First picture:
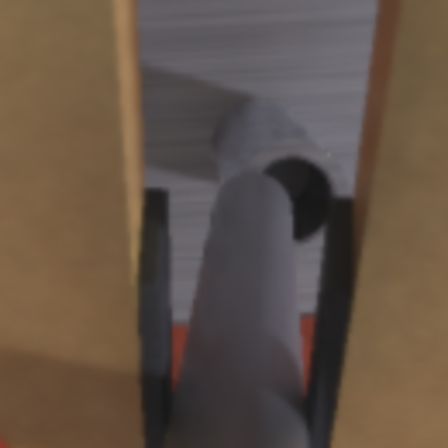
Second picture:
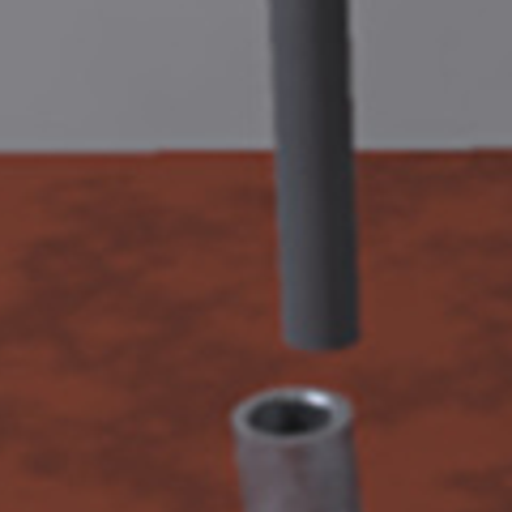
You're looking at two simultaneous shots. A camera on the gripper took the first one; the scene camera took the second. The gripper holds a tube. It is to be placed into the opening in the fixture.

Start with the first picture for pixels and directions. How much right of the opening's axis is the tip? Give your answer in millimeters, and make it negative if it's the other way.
-4.5
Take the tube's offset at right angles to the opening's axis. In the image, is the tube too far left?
Yes
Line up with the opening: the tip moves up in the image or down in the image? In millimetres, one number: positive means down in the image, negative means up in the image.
-0.1
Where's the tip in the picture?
(252, 212)
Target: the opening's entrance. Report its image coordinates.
(292, 200)
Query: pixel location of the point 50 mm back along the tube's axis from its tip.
(244, 323)
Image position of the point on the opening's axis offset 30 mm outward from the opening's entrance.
(325, 251)
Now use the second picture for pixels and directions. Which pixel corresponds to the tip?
(322, 336)
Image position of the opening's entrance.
(292, 415)
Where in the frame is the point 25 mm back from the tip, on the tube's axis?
(312, 91)
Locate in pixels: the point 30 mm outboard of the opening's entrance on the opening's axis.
(257, 130)
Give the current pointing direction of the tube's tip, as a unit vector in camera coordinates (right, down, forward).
[-0.06, 0.85, 0.52]
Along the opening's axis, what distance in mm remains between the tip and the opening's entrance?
7.1 mm
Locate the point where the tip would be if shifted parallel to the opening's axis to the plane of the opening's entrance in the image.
(330, 400)
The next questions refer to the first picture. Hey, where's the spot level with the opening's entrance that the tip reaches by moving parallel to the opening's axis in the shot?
(247, 201)
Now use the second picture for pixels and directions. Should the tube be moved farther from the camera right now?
No
